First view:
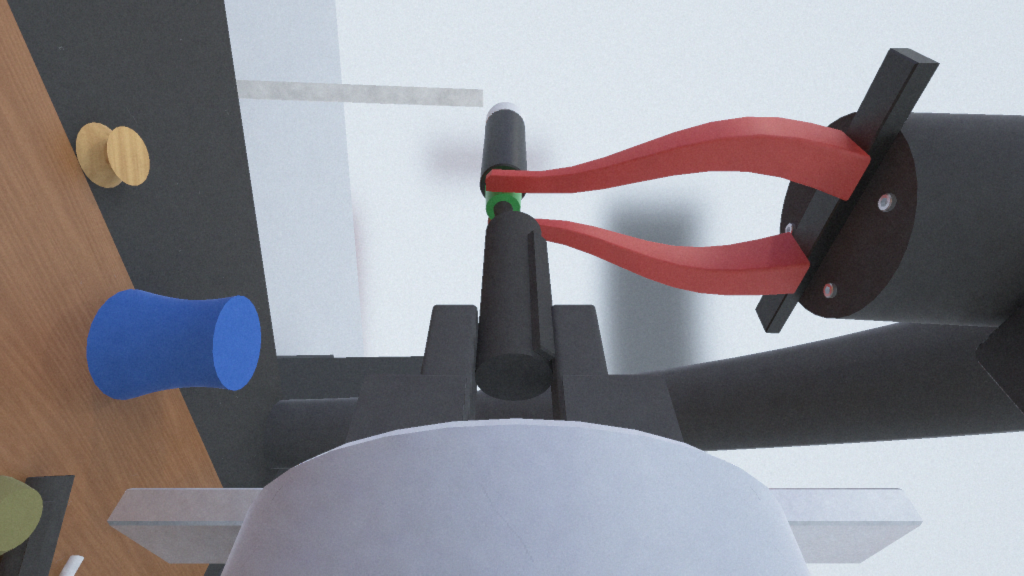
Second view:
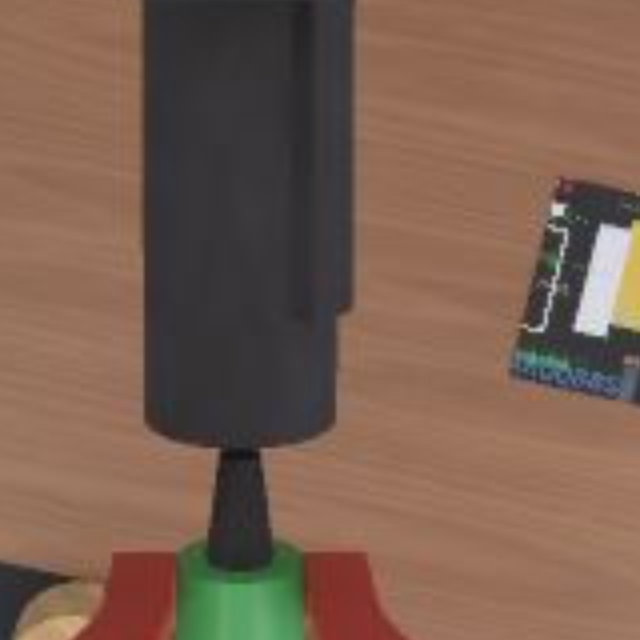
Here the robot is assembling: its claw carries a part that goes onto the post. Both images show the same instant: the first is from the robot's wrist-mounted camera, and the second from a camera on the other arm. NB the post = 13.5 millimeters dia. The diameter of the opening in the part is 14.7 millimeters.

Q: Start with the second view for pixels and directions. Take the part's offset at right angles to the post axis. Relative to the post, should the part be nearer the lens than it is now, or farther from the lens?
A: Farther

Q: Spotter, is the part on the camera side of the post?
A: Yes

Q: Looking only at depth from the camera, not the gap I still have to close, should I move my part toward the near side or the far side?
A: Toward the far side.
